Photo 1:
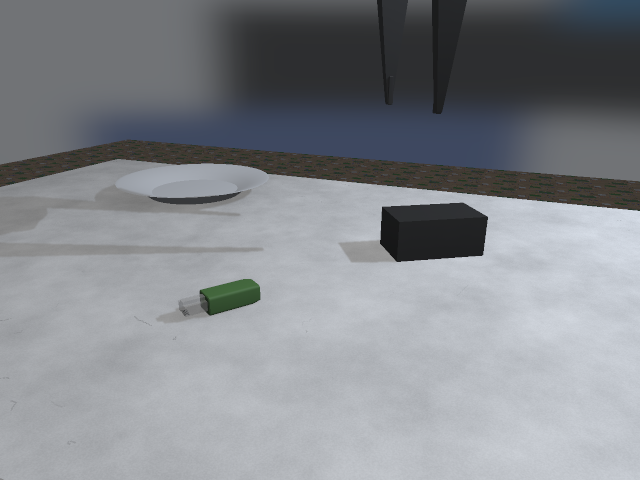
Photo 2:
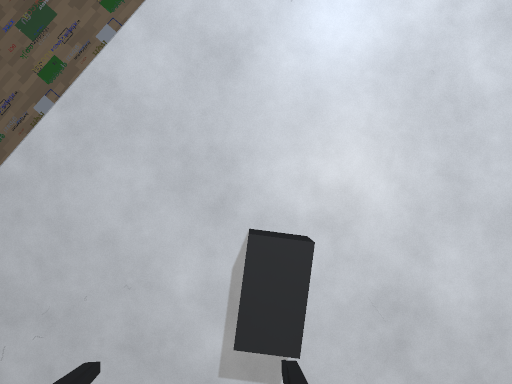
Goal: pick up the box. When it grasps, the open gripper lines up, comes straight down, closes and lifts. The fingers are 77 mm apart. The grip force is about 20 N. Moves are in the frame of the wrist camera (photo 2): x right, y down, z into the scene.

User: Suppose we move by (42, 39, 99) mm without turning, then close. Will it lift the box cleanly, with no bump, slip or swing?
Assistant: No.
